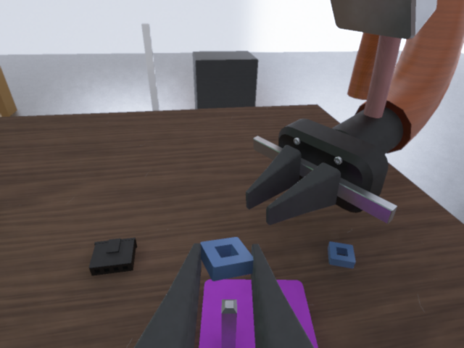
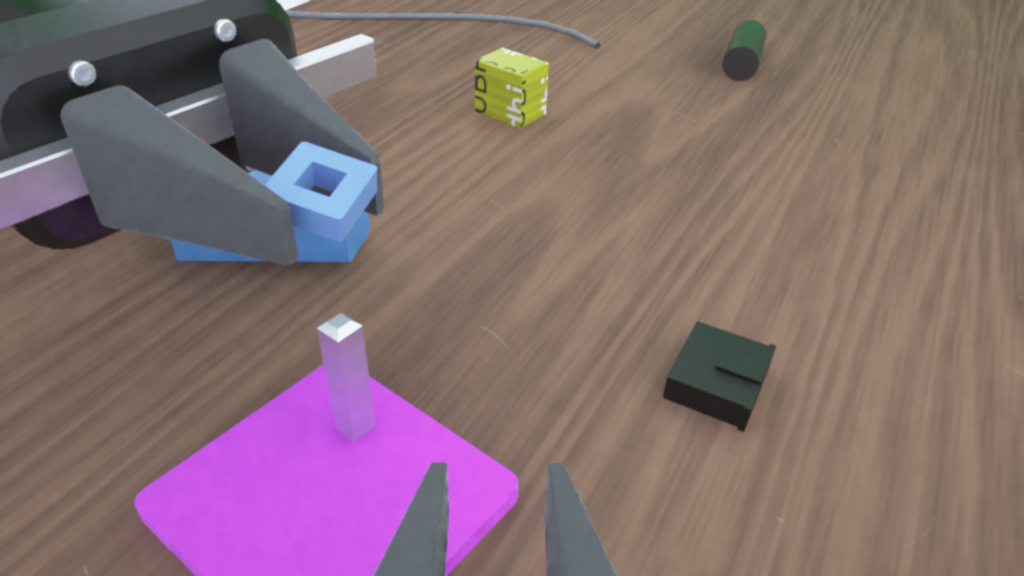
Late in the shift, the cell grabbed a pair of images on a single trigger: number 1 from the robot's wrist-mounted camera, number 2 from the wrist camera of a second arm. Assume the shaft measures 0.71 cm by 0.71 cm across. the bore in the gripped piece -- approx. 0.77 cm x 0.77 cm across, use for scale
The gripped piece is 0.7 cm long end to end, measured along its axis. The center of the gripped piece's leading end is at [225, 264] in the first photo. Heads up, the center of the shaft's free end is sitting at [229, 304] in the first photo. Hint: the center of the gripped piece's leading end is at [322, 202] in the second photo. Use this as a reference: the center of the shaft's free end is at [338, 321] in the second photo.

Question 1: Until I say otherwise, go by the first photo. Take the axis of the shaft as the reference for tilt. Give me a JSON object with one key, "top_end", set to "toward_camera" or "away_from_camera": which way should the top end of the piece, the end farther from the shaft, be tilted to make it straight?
{"top_end": "toward_camera"}
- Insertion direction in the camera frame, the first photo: [-0.02, 0.84, 0.54]
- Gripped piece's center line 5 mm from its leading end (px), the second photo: [321, 184]
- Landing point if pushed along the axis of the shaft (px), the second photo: [339, 312]
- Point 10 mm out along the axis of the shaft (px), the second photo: [333, 286]
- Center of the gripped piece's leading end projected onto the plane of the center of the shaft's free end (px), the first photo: [224, 308]
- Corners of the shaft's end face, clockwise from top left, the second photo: [326, 322], [339, 313], [350, 320], [337, 329]
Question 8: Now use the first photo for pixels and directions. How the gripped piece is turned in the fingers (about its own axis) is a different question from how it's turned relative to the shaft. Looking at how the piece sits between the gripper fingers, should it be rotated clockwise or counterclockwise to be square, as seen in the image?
Clockwise
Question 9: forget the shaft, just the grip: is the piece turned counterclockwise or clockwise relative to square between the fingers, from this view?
counterclockwise
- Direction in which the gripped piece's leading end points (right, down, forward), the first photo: [-0.09, 0.94, 0.33]
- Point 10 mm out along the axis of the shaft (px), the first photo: [229, 290]
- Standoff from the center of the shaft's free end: 29.5 mm
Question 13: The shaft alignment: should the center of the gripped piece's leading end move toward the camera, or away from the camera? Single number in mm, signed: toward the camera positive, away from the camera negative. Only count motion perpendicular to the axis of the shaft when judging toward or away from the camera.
-2.1
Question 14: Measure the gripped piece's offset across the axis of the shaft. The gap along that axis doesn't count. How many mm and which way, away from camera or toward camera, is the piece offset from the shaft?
2.1 mm toward the camera.
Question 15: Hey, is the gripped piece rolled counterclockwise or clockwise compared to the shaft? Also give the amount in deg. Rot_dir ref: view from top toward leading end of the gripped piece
Counterclockwise, 22 deg
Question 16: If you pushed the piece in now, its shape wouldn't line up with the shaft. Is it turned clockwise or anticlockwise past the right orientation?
It's turned anticlockwise past it.
